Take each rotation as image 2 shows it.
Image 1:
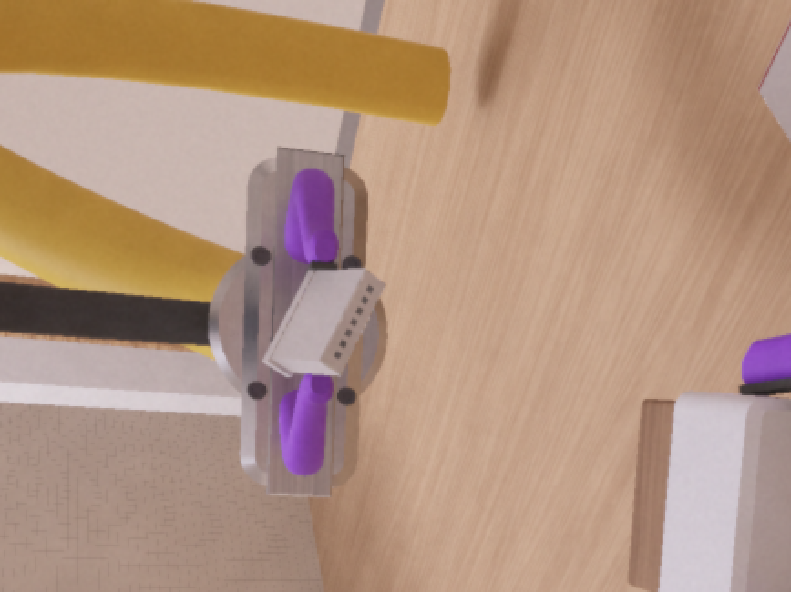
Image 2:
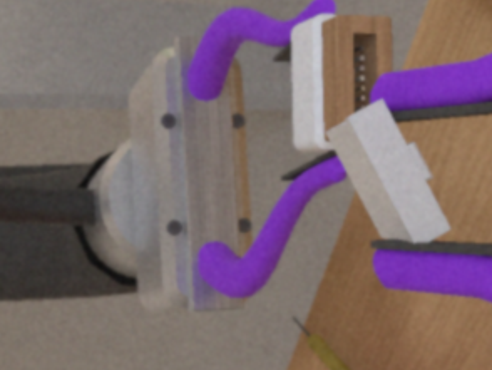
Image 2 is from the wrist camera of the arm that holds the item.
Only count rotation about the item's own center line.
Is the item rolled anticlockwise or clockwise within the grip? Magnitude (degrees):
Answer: anticlockwise, 27°
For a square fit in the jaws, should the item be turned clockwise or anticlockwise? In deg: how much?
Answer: clockwise, 27°
